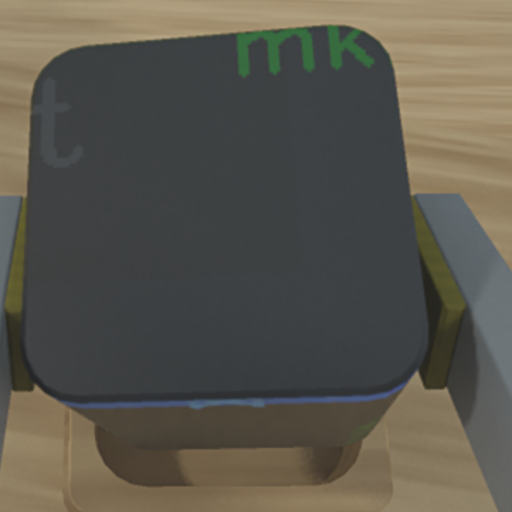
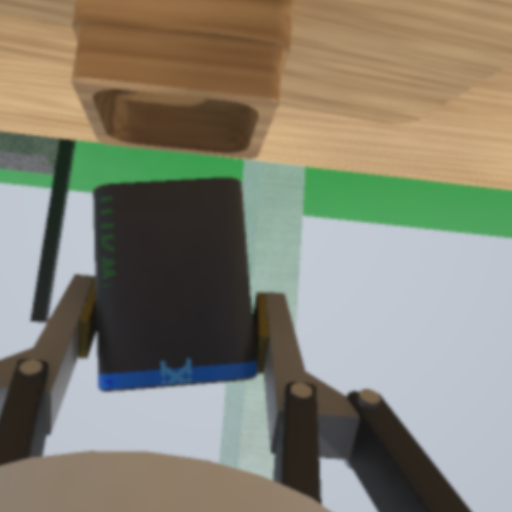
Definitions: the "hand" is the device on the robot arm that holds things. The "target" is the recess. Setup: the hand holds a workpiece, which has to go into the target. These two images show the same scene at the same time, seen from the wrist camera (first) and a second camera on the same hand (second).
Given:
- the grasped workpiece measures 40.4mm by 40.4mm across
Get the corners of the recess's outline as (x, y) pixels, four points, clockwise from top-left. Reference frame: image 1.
(96, 223), (342, 222), (368, 485), (93, 487)

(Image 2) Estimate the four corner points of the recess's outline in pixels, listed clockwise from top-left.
(87, 85), (262, 104), (246, 155), (109, 141)

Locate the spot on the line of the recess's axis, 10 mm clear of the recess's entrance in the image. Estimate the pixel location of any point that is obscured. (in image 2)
(173, 156)

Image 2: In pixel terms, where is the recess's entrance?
(177, 125)

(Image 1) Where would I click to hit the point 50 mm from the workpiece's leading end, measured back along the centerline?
(213, 205)

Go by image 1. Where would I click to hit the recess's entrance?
(224, 347)

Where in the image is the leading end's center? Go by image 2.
(169, 195)

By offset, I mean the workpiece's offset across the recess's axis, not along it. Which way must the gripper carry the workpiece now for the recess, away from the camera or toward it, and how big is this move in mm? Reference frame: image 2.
Toward the camera, 1 mm.

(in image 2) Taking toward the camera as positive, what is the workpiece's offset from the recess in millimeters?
-1 mm

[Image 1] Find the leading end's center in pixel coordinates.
(237, 313)

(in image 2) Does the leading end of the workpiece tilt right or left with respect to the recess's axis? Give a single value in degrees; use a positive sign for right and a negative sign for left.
-9.3

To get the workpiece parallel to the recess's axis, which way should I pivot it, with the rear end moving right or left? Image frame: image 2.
left

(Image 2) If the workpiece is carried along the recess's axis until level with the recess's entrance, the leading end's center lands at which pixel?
(177, 126)

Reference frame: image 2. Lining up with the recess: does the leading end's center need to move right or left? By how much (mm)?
0 mm

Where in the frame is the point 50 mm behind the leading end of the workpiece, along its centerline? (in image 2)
(179, 372)

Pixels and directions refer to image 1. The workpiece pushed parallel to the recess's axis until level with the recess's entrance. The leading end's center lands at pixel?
(224, 339)

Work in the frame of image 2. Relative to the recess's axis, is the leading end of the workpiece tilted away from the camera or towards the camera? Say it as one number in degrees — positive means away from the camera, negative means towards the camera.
-0.4

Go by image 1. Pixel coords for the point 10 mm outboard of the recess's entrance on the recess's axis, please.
(230, 336)
